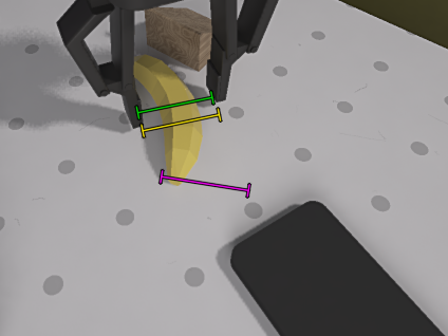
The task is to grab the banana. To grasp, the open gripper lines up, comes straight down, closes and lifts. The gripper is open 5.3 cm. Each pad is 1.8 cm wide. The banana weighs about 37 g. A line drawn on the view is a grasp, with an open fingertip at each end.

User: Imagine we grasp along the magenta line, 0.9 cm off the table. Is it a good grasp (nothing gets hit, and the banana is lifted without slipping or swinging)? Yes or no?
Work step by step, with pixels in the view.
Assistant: Open fingertips: [161, 176] and [248, 190]
Way in: clear.
The fingers overlap it by 0.4 cm from their tips.
They only catch its edge, so the first finger pushes it aside.
Answer: No
